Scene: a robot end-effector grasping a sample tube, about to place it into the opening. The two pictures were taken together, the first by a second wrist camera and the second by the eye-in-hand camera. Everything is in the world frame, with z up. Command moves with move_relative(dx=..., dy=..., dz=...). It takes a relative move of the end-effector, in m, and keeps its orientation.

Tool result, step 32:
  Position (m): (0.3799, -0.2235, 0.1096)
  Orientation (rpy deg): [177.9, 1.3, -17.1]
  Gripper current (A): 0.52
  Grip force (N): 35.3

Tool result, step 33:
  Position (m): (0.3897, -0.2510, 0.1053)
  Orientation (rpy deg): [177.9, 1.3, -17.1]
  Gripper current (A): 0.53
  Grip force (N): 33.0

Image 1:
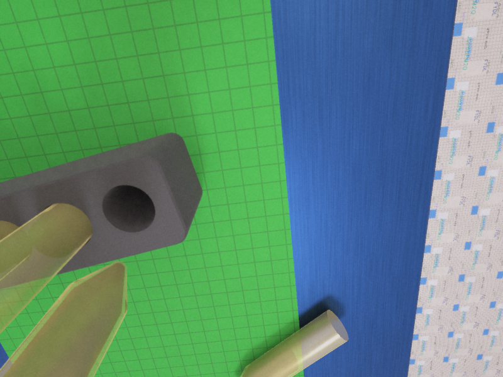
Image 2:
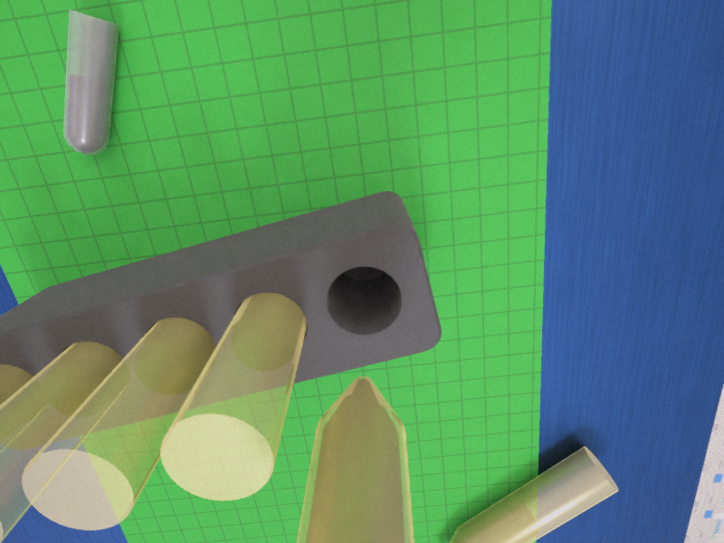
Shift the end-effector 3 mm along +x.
move_relative(dx=0.0030, dy=0.0000, dz=0.0000)
